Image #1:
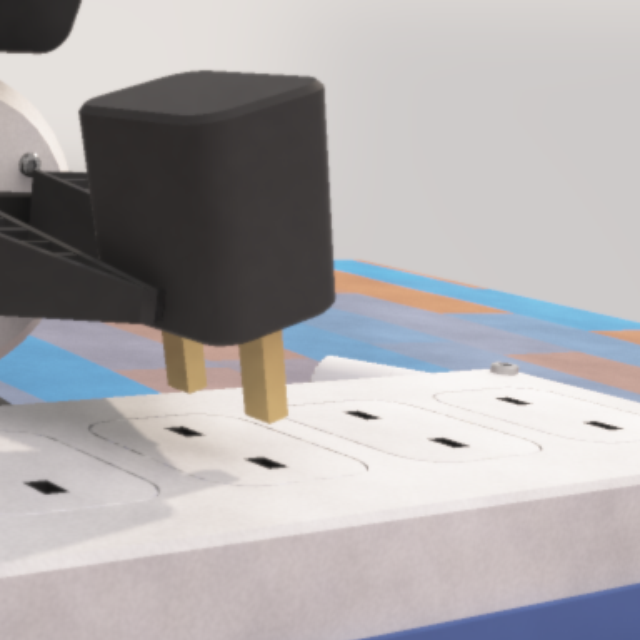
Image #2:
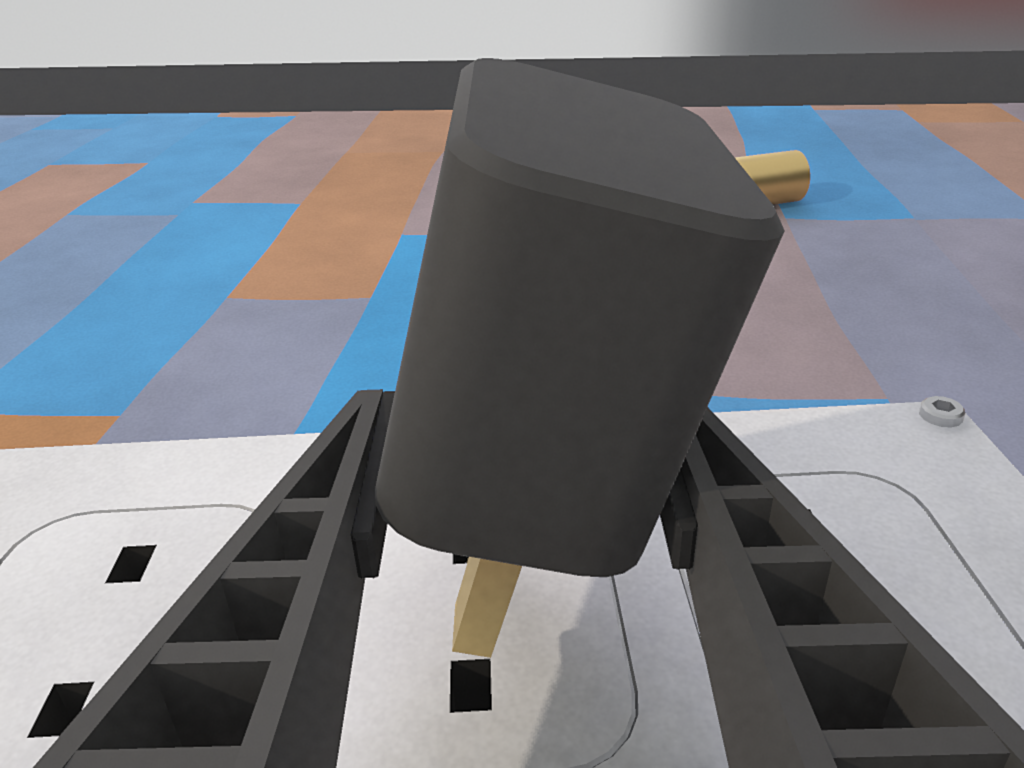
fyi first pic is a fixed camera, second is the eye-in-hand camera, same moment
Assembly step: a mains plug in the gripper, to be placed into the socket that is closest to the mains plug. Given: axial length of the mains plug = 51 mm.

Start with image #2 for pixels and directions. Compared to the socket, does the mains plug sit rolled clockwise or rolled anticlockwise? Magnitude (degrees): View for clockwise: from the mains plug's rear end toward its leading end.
clockwise, 2°

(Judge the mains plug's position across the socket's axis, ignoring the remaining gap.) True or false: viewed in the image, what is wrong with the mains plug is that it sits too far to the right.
True

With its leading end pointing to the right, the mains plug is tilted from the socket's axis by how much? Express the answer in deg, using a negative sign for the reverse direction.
-16

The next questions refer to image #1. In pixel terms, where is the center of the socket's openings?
(223, 446)

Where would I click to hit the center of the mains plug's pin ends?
(225, 402)

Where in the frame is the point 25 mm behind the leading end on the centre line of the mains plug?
(211, 257)

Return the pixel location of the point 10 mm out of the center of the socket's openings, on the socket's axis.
(231, 389)

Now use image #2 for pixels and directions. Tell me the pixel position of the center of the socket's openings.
(470, 608)

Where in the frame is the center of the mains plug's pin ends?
(474, 559)

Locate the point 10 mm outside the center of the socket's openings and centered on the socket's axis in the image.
(465, 546)

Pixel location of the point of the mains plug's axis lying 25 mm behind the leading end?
(528, 378)

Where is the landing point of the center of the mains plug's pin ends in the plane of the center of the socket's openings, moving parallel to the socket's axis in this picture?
(478, 607)

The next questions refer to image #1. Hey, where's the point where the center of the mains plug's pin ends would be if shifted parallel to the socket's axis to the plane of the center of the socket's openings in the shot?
(220, 447)
